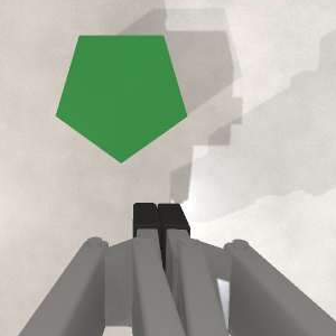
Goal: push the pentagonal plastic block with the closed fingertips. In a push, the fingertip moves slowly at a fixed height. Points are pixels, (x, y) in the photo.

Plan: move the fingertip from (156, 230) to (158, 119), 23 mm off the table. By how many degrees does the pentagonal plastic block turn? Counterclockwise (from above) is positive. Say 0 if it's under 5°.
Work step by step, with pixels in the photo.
In the photo, it goes mostly up.
The center of mass is at (122, 95).
The push's line passes right of the center of mass.
Pushing up, right of the center of mass, turns it counterclockwise.
Answer: 18
